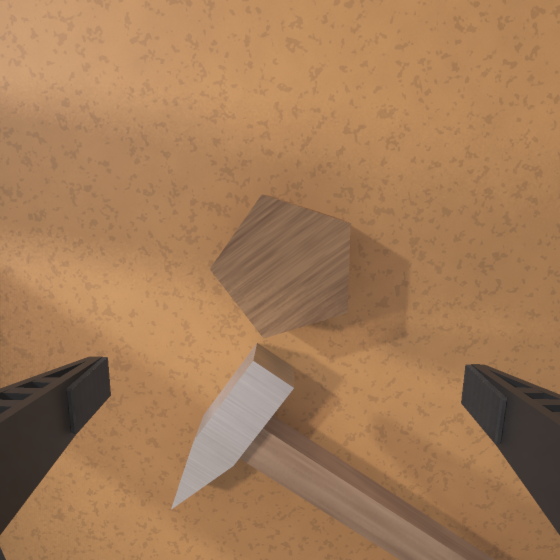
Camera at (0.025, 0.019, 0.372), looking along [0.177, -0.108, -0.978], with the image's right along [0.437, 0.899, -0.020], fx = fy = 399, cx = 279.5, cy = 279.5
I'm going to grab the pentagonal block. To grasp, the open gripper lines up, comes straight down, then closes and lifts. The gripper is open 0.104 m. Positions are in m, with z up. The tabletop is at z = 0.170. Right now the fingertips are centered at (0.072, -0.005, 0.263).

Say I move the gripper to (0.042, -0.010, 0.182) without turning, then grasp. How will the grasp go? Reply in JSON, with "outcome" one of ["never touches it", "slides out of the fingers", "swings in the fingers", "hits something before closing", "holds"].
{"outcome": "holds"}

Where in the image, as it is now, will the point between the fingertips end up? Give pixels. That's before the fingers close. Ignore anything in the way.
(249, 255)
